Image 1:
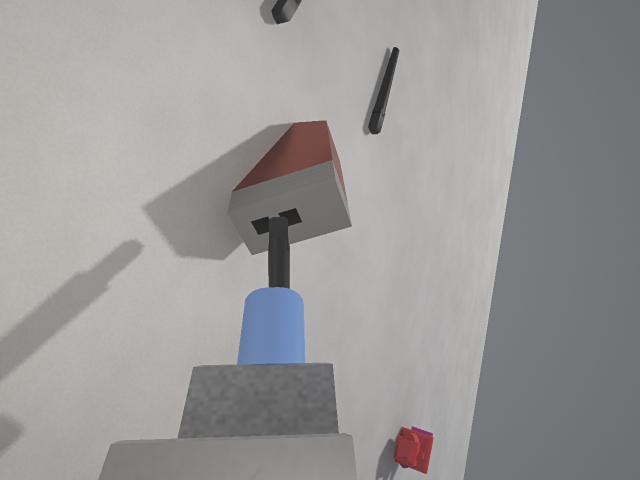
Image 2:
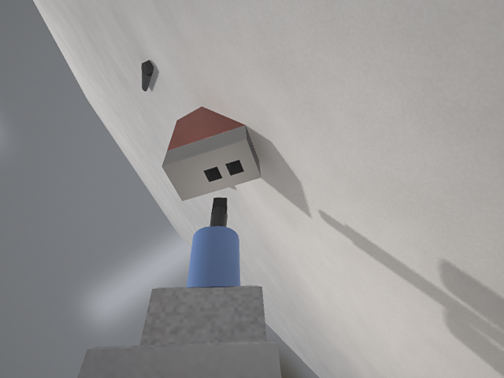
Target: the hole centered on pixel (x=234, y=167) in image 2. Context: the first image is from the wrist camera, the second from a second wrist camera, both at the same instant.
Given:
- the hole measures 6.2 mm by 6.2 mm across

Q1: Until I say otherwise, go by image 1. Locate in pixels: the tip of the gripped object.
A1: (278, 220)
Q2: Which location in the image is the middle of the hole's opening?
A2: (263, 225)
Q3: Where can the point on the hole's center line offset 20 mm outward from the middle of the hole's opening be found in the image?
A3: (259, 267)
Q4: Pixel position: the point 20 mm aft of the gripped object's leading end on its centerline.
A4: (279, 272)
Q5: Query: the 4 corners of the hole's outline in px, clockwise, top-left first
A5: (250, 221), (268, 216), (275, 230), (258, 235)
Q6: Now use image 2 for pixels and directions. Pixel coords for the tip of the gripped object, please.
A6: (220, 200)
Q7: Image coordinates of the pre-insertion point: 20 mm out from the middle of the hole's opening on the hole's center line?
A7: (235, 197)
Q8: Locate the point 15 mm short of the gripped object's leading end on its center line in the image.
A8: (218, 222)
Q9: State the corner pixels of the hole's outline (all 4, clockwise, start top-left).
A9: (225, 164), (239, 159), (244, 171), (230, 175)
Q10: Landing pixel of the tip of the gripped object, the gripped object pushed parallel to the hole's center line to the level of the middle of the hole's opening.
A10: (221, 186)
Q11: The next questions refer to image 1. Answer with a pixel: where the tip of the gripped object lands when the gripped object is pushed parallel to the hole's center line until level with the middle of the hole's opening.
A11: (279, 201)
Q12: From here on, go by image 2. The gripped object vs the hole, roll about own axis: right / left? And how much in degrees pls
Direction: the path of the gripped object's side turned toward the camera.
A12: right, 20°
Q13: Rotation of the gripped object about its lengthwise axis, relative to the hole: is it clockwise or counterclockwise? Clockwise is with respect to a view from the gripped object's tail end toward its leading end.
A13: clockwise
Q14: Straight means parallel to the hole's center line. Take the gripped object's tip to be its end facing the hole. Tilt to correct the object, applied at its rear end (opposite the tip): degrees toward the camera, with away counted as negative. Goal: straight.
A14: -7°
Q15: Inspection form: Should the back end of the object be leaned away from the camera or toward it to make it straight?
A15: The back end should be leaned 7° away from the camera.
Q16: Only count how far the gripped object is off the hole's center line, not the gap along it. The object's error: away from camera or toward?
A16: Away from the camera.
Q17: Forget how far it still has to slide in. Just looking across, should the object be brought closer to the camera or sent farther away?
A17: closer
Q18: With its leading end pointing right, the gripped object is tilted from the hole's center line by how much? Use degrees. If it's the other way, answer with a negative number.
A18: 2
